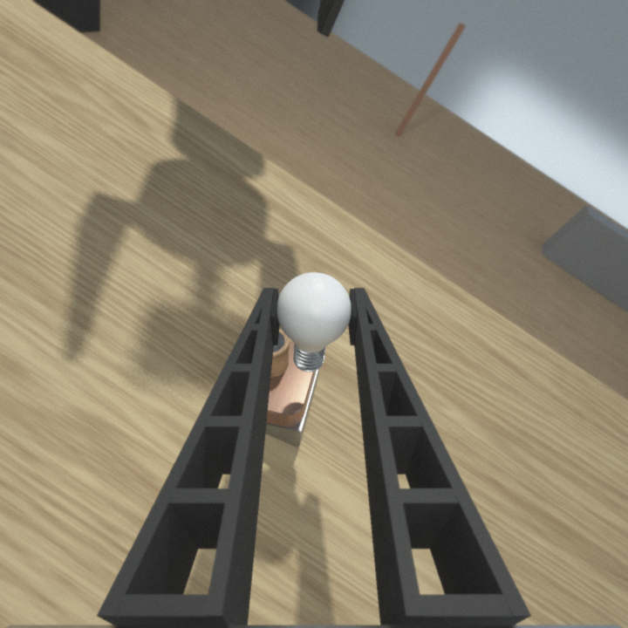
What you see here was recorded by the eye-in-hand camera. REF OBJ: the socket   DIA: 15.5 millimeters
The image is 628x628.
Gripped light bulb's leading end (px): (308, 360)
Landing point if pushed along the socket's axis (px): (307, 369)
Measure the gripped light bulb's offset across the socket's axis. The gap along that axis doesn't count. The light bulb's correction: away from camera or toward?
Away from the camera.
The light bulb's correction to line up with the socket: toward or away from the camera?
Away
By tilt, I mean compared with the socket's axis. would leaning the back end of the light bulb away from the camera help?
no
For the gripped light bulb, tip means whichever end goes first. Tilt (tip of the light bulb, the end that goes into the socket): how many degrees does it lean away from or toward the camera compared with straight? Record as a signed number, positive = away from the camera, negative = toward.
-2°
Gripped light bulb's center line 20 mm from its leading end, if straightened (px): (310, 331)
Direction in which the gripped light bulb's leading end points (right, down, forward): [-0.08, 0.73, 0.68]
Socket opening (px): (269, 340)
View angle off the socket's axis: 41°
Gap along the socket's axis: 6.3 mm
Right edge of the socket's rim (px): (284, 340)
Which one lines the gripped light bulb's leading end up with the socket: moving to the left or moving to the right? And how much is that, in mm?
18.6 mm left
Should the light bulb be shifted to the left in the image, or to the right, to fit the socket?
It should be shifted to the left.
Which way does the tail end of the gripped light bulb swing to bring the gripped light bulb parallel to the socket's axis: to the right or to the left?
Left
